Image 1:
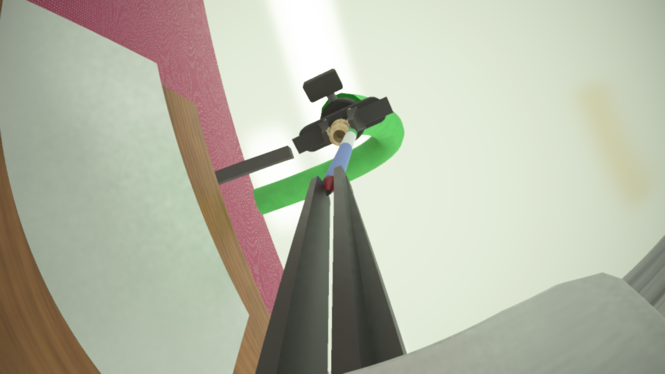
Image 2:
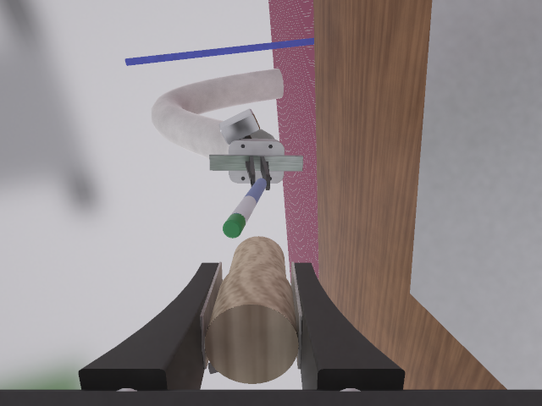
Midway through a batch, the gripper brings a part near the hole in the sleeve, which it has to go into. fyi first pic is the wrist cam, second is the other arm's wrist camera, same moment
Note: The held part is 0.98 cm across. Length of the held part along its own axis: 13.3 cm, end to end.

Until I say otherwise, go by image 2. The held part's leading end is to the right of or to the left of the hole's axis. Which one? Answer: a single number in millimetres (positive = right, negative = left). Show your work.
Leading end at [231, 229], hole at [258, 260]
Gap along the axis ≈ 30.2 mm
Pushed straight in, it lands at [222, 255]
Its miss has a component of 36.4 px left
Scale that way ≈ 2.47 px/mm
Offset = 36.4 / 2.47 = 14.7 mm
Answer: -14.7

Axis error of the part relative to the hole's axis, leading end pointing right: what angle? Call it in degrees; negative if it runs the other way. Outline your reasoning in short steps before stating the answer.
Leading end at [231, 229]
50 mm back along its center line: [248, 204]
If it were straight, that would be at [240, 203]
The difference has a component of 7.1 px right
At about 1.54 px/mm, that's 7.1 / 1.54 = 4.6 mm
Its tail end leans asin(4.6 / 50) = 5° that way, so its leading end points left
Answer: -5
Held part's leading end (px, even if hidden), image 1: [351, 133]
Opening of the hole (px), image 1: [339, 136]
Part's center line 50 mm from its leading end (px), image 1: [346, 147]
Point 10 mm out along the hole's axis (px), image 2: [259, 250]
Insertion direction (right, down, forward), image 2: [0.00, 0.26, -0.97]
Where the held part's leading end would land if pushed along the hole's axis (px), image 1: [351, 128]

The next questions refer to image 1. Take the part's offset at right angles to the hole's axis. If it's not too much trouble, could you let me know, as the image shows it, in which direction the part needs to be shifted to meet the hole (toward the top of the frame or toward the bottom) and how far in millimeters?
Toward the bottom of the frame, 8.2 mm

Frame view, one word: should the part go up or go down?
down
